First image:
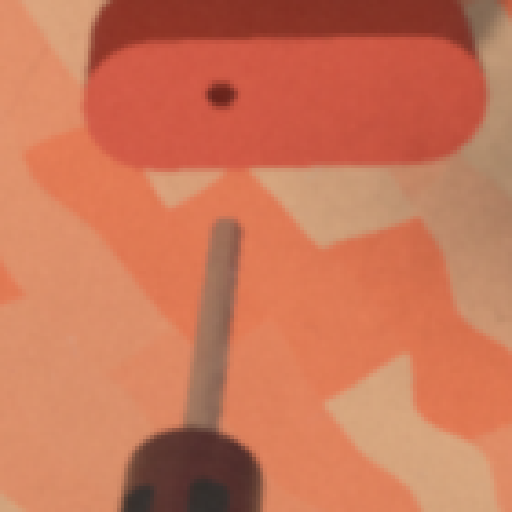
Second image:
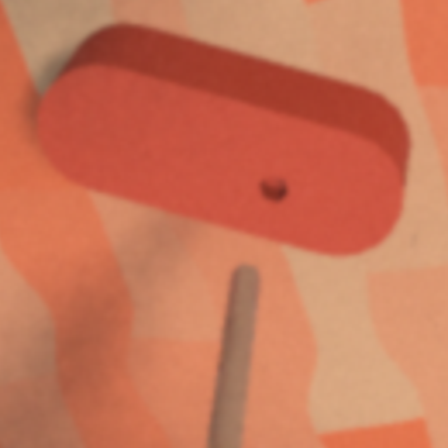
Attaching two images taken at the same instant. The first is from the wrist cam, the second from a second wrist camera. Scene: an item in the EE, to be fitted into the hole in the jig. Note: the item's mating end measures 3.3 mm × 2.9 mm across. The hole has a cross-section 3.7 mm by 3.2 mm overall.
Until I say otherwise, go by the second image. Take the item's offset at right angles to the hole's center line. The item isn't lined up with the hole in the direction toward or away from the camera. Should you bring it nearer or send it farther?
Farther

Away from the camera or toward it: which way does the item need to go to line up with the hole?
away

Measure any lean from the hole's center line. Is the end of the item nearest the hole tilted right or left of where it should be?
left

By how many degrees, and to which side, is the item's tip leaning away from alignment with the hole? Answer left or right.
5 degrees, left

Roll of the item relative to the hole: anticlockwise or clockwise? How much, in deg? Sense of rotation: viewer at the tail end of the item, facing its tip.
Unclear from this view: probably between 14° clockwise and 19° anticlockwise. A closer look or another angle would help.

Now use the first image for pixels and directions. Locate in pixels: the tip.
(227, 228)

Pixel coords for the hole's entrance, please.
(221, 94)

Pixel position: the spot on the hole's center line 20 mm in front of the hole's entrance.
(224, 188)

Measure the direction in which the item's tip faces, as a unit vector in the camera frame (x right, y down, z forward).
[0.01, -0.53, 0.85]

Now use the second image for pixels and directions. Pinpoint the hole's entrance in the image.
(273, 189)

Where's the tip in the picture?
(246, 274)

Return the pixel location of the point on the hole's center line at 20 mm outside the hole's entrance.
(251, 263)

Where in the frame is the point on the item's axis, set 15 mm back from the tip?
(236, 352)

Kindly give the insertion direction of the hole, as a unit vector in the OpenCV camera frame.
[0.08, -0.47, 0.88]

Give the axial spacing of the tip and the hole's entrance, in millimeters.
25

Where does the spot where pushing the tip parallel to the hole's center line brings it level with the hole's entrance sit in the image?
(275, 178)

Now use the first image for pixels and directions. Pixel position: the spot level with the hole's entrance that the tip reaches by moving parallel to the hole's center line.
(222, 105)

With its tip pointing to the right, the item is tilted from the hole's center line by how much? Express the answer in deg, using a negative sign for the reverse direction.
+5
